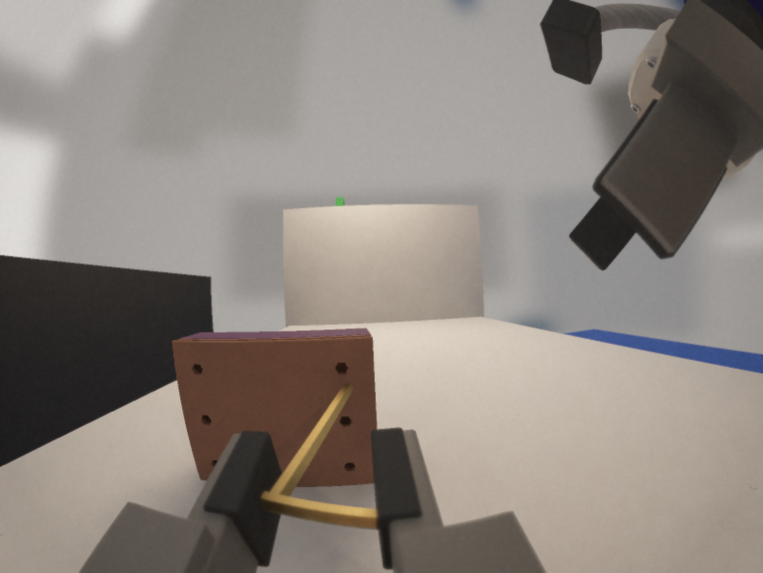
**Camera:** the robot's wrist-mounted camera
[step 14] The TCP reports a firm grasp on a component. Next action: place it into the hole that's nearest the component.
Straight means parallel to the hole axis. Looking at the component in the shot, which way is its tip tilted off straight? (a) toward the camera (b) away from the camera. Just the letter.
a

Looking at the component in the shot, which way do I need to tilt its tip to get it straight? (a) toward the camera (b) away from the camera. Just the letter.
b

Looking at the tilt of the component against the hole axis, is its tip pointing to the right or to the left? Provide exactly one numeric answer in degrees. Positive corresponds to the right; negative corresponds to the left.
17

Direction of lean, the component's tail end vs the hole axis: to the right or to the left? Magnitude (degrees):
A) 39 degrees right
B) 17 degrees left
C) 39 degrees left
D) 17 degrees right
B

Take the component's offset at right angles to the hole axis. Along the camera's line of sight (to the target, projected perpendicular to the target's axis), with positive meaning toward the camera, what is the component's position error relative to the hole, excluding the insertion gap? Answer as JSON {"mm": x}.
{"mm": -8}

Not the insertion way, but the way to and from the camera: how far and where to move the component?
8 mm closer to the camera

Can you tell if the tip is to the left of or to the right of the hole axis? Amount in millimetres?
2 mm right

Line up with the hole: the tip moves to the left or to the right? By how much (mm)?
2 mm left

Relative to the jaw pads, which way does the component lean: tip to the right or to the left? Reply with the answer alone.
Right
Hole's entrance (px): (341, 368)
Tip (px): (348, 387)
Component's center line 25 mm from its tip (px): (331, 414)
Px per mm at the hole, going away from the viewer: 2.1
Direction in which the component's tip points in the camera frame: [0.15, -0.10, 0.98]

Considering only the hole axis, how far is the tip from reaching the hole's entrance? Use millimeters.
Hard to tell when looking along the axis: roughly 0 to 15 mm. A side view would help.
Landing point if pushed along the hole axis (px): (347, 384)
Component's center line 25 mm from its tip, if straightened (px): (350, 408)
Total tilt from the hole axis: 18 degrees
